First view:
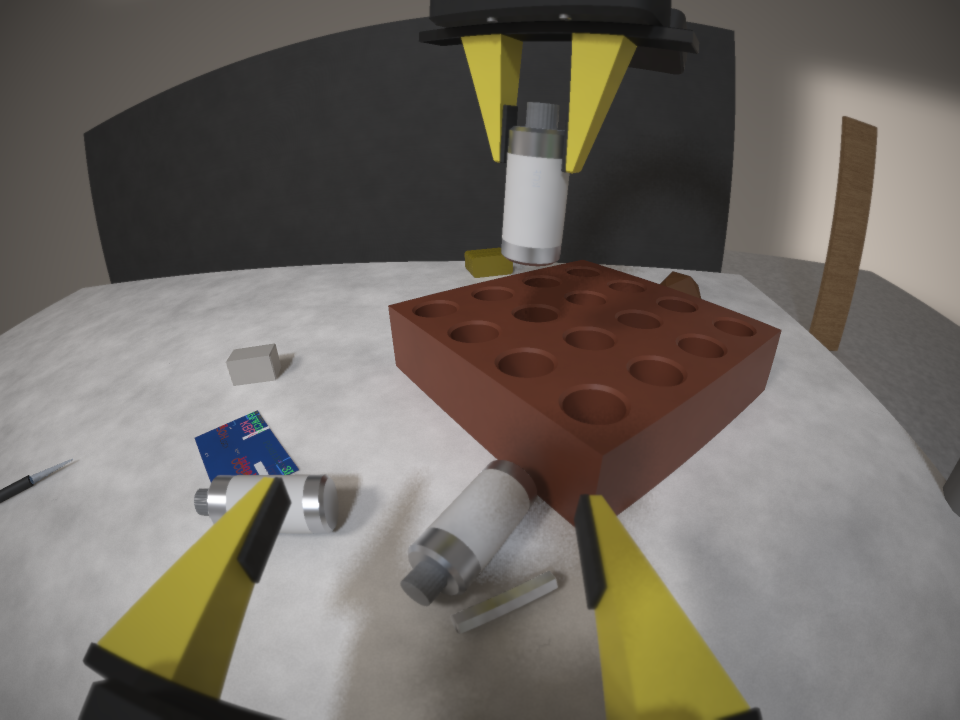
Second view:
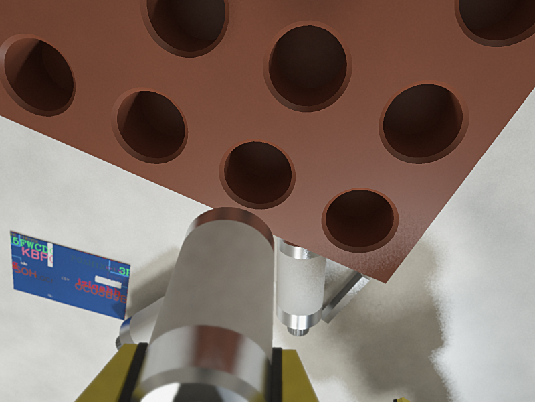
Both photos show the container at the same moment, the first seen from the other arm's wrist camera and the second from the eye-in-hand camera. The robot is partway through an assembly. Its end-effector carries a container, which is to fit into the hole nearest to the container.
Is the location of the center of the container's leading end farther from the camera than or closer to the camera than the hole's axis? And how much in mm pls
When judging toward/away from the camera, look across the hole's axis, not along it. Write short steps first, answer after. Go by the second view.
The second view: leading end at (230, 242), hole at (256, 175)
The first view: leading end at (530, 257), hole at (526, 361)
Let g be the gap along the axis, d the offset away from the second view's camera, and s the offset to the right in the second view
s ≈ -1.0 mm
In the second view it looks 23.9 mm out along the axis: 0.45 g + 0.89 d = 23.9
In the first view it looks 52.6 mm out along the axis: 0.88 g - 0.33 d - 0.34 s = 52.6
Solving: g = 58.4 mm, d = -2.7 mm
Answer: closer, 2.7 mm
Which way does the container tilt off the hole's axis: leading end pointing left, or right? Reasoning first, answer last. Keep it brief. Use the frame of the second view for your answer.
Leading end at (230, 242)
50 mm back along its center line: (209, 363)
If it were straight, that would be at (187, 360)
The difference has a component of 21.6 px right
At about 4.22 px/mm, that's 21.6 / 4.22 = 5.1 mm
Its rear end leans asin(5.1 / 50) = 6° that way, so its leading end points left
Answer: left
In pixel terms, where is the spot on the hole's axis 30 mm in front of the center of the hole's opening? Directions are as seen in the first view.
(527, 311)
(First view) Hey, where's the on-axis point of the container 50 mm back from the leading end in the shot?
(539, 159)
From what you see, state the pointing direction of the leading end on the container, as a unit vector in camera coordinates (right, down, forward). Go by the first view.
[-0.05, 0.85, 0.53]
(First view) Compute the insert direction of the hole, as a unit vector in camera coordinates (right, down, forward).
[0.03, 0.88, 0.47]
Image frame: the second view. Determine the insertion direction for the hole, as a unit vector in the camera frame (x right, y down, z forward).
[0.13, -0.49, 0.86]
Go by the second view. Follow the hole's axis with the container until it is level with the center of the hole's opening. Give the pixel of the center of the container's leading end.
(256, 169)
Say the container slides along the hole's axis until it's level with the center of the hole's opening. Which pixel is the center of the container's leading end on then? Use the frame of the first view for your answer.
(528, 359)
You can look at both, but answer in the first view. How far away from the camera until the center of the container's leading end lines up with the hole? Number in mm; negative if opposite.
-2.8
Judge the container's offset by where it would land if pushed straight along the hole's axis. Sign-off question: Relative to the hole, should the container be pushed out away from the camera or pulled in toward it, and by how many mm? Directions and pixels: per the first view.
In toward the camera, 2.8 mm
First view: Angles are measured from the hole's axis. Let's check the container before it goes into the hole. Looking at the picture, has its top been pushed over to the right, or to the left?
Right
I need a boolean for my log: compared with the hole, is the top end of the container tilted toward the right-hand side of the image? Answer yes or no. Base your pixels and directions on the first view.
yes
